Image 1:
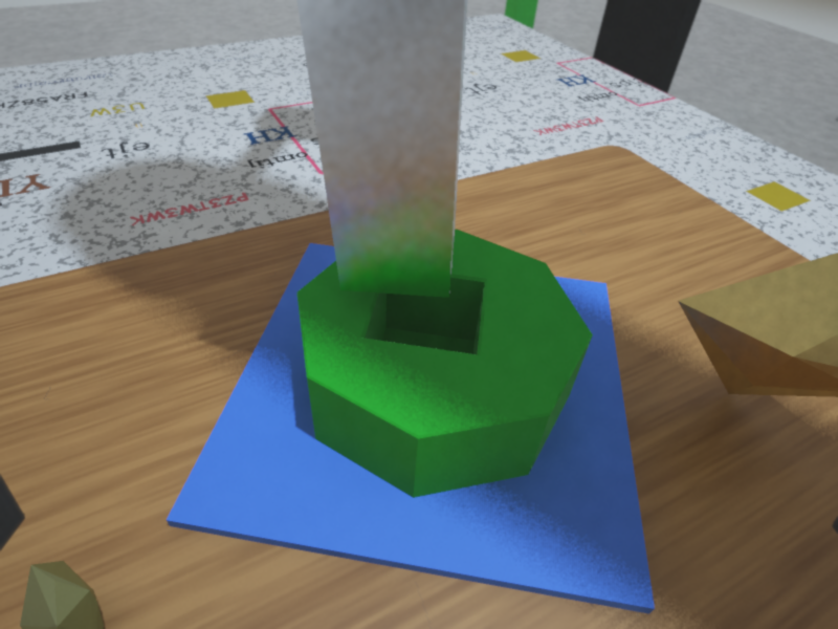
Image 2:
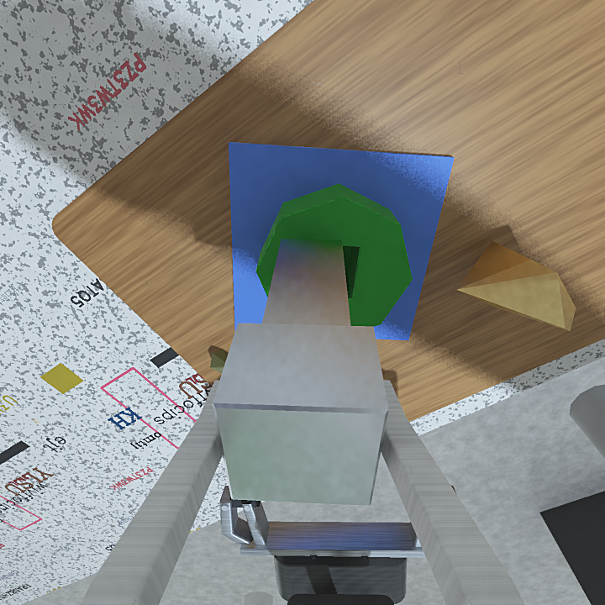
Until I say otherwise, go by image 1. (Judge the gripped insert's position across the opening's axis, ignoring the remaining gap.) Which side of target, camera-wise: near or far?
Far.
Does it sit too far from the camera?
Yes.
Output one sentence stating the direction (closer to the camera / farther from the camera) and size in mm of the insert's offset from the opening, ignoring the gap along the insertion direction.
The insert is 10.7 mm farther from the camera.
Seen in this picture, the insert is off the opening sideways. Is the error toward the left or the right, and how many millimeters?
Toward the left, 10.6 mm
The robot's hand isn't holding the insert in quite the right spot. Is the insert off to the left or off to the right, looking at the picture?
It's off to the left.
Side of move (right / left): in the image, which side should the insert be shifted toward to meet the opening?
Right
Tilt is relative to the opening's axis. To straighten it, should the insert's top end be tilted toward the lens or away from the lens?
Away from the lens, 3.3 degrees.
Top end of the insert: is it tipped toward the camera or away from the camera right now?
toward
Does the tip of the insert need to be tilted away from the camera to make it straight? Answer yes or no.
no
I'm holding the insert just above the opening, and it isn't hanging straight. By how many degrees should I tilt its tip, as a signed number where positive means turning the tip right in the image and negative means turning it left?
-2.9°
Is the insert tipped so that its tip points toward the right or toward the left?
Its tip points toward the right.
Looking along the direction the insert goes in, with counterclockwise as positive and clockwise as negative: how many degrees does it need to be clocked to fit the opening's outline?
-3.5°
